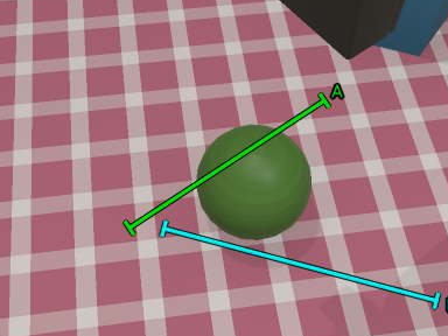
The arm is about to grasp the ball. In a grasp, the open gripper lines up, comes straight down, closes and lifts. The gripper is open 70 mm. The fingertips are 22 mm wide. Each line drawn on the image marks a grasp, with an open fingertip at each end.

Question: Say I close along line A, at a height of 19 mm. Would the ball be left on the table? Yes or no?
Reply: No
